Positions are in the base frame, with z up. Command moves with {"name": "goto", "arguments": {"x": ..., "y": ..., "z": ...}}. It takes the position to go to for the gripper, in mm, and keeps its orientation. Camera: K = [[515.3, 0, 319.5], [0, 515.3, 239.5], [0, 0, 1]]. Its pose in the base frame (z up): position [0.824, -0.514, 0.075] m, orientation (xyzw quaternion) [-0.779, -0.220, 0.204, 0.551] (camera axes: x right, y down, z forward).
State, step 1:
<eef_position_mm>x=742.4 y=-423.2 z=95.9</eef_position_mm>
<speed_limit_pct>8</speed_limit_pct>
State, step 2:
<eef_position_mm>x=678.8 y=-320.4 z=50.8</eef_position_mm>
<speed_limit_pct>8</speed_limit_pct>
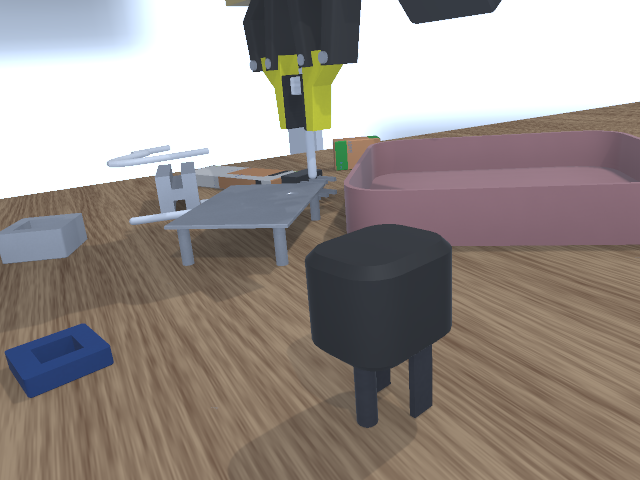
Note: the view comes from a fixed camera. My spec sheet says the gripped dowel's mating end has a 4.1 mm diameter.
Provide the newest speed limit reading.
8%

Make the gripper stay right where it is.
{"name": "goto", "arguments": {"x": 678.8, "y": -320.4, "z": 50.8}}

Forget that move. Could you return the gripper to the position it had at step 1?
{"name": "goto", "arguments": {"x": 742.4, "y": -423.2, "z": 95.9}}
